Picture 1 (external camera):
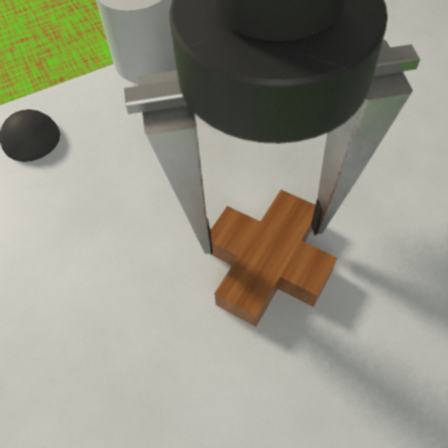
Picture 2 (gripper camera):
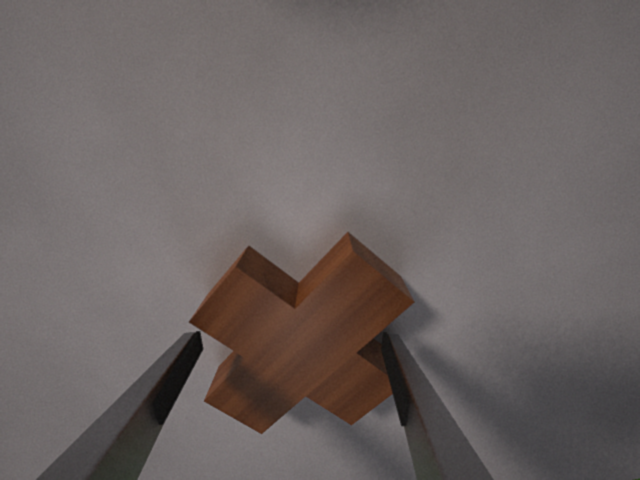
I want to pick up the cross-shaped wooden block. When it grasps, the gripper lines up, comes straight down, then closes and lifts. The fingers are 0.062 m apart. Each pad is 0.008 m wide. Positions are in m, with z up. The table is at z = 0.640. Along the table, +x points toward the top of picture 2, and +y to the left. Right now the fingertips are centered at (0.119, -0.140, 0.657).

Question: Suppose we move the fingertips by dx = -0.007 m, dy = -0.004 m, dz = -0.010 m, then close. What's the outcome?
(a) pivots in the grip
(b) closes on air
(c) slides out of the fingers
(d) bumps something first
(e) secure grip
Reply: e

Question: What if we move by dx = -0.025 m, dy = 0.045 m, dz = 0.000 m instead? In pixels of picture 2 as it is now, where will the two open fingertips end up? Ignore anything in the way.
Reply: (94, 392) and (258, 393)
